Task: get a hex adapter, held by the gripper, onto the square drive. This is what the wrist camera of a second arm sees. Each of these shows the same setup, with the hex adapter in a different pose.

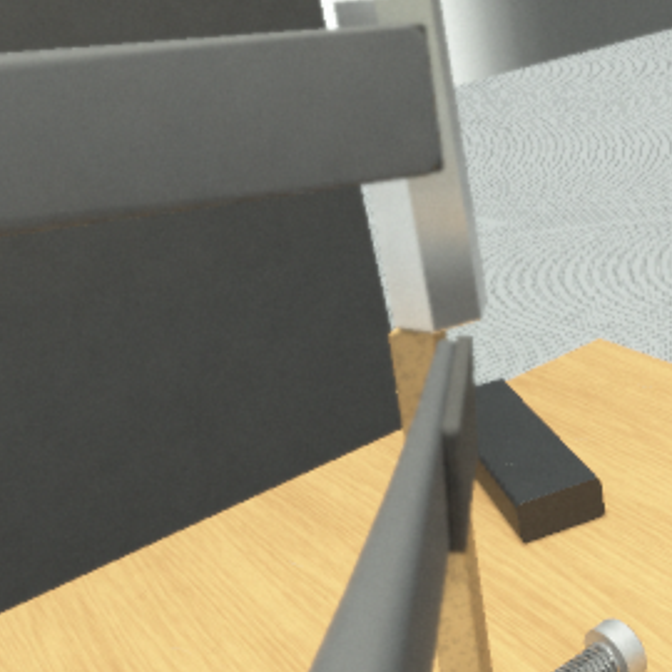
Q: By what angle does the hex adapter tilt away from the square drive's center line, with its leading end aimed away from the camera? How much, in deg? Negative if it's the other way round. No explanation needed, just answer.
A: 8

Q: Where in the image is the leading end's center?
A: [442, 315]

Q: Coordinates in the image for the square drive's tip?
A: [417, 326]

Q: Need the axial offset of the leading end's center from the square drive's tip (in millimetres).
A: 1.1 mm

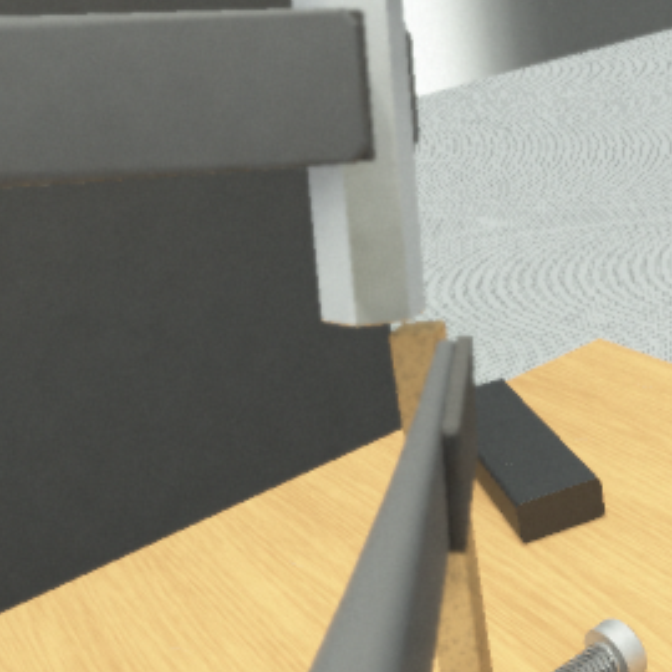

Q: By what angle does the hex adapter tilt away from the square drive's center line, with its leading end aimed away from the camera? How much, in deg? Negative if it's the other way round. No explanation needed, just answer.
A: -1

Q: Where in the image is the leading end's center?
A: [374, 316]

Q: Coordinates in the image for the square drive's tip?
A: [417, 326]

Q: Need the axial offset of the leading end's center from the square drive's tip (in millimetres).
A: 3.1 mm

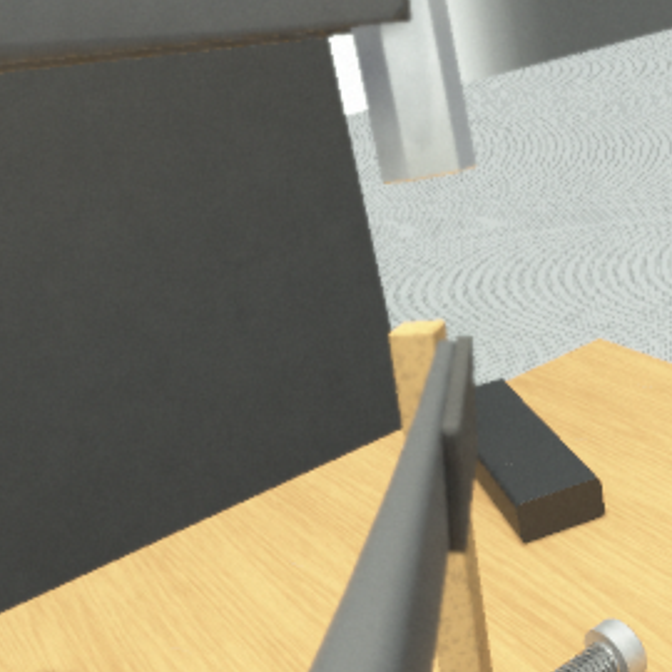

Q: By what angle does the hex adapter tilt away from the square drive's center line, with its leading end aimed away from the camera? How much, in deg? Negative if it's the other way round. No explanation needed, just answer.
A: -2

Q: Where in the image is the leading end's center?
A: [430, 175]

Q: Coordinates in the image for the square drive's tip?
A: [417, 326]

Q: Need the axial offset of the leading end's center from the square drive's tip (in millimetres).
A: 19.3 mm

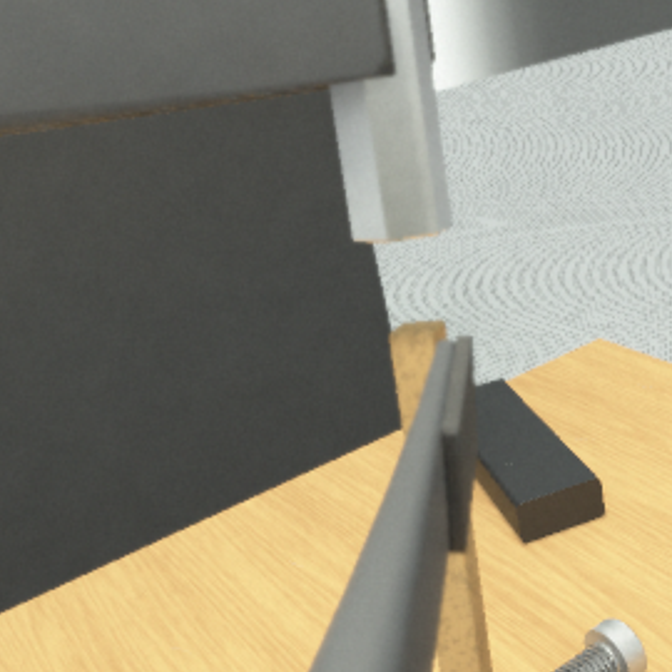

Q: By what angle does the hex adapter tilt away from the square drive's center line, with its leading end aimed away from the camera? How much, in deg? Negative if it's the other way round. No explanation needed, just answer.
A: 0

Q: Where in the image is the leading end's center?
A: [404, 234]

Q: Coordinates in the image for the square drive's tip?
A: [417, 326]

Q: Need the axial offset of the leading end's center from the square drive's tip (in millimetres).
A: 12.7 mm

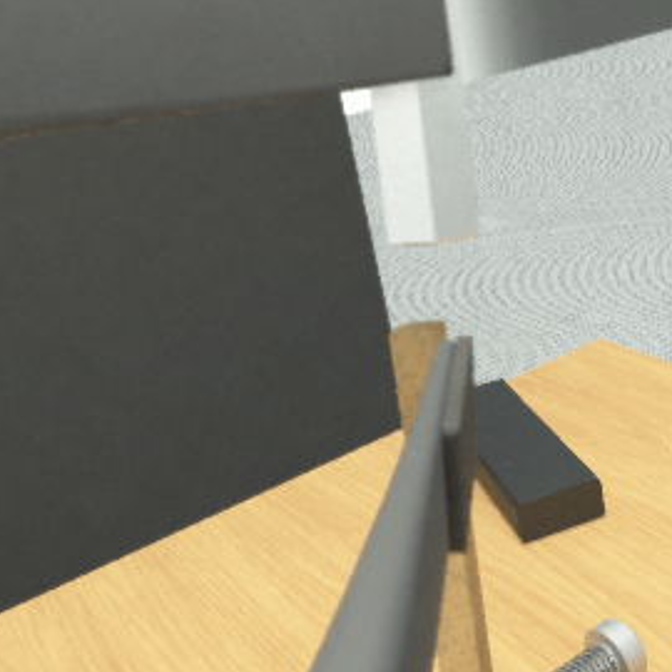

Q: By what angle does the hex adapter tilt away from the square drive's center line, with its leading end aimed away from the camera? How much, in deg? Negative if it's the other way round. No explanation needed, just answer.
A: 1

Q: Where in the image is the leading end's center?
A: [433, 237]

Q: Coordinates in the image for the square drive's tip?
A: [417, 326]

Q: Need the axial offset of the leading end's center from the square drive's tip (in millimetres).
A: 12.0 mm

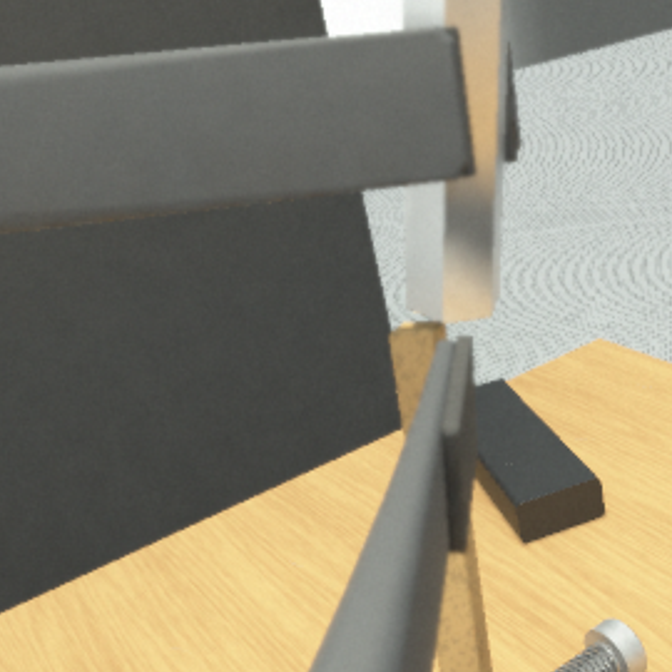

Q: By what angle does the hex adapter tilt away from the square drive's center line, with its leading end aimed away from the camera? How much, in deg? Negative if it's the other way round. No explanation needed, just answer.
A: 14

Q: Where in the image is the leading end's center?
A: [453, 303]

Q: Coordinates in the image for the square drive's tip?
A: [417, 326]

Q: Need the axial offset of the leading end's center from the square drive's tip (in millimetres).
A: 2.1 mm
